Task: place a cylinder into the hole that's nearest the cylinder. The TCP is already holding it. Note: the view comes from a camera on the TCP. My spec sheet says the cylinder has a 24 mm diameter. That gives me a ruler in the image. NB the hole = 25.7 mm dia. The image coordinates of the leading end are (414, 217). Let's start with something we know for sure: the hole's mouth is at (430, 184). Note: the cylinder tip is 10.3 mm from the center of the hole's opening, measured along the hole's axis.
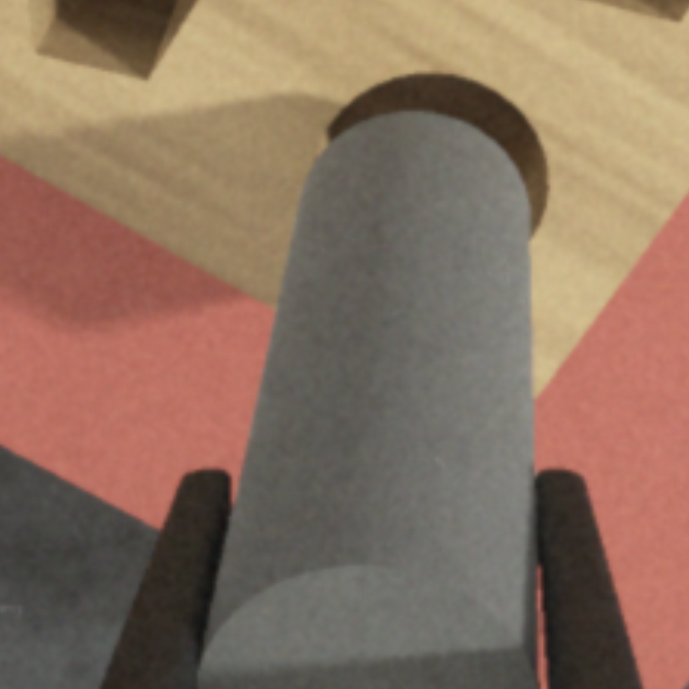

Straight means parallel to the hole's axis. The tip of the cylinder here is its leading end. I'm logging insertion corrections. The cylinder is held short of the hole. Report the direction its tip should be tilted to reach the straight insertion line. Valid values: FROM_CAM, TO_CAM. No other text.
FROM_CAM
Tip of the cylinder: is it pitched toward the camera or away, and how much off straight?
Toward, 1.8°
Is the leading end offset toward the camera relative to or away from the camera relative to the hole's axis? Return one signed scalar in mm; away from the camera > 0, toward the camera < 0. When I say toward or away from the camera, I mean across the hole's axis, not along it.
-0.6
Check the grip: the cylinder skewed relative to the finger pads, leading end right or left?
Right
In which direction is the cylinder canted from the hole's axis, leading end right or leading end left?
Right
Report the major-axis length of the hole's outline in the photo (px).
237 px
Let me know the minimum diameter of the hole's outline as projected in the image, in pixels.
217 px
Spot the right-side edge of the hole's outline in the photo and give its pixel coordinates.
(549, 186)
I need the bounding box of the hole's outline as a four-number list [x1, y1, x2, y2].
[312, 73, 548, 290]
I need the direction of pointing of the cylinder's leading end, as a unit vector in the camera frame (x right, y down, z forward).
[0.03, -0.37, 0.93]
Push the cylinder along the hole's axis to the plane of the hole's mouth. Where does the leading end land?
(415, 179)
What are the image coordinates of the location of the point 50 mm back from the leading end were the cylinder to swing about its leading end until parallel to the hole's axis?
(407, 469)
